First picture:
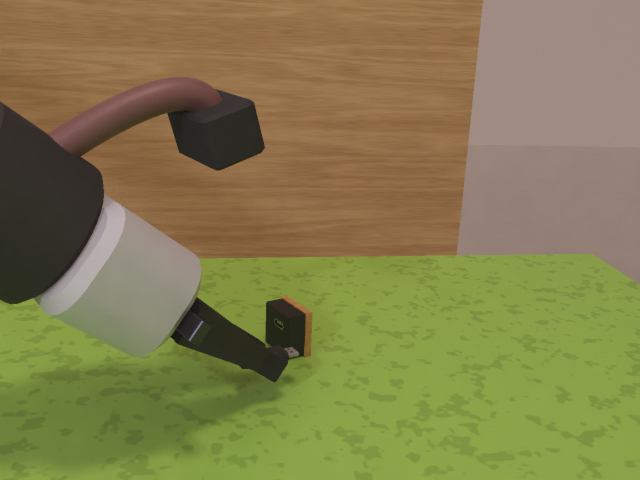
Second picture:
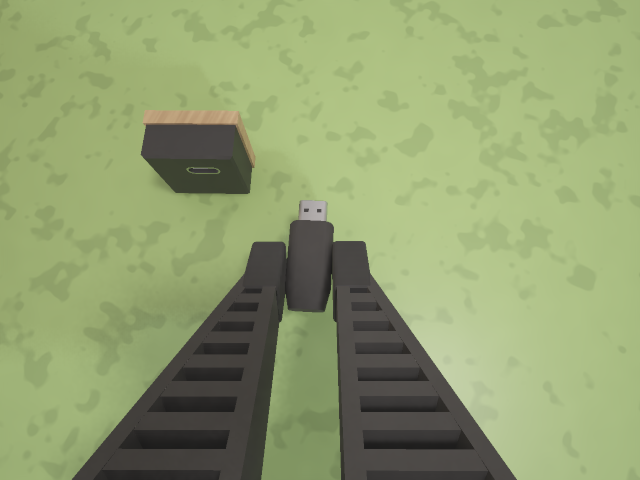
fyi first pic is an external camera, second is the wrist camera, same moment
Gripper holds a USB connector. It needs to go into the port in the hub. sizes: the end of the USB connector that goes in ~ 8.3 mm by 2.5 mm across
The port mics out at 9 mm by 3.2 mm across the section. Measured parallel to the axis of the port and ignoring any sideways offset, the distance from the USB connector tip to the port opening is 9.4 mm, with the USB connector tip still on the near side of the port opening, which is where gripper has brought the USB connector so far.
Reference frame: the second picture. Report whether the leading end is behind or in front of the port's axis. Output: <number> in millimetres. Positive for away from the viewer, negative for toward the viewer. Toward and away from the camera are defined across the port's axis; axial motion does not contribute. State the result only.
-7
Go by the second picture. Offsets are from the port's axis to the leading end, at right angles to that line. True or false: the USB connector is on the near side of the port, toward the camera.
True
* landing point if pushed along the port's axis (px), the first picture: [310, 347]
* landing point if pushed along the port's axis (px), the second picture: [314, 172]
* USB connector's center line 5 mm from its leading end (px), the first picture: [286, 353]
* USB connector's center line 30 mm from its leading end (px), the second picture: [306, 304]
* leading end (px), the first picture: [295, 351]
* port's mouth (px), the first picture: [278, 323]
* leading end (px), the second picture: [313, 201]
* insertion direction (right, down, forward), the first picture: [0.83, -0.13, 0.54]
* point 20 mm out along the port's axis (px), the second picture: [195, 233]
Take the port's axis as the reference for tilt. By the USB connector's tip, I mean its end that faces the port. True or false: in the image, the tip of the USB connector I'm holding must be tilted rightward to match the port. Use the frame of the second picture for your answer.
False
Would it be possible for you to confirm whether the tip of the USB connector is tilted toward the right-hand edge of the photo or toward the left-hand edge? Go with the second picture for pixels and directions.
It is tilted toward the right-hand edge.
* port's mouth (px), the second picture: [203, 170]
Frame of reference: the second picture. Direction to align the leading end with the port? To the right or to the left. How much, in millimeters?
left, 33 mm
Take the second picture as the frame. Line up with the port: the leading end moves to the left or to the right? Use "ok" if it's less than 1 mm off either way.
left
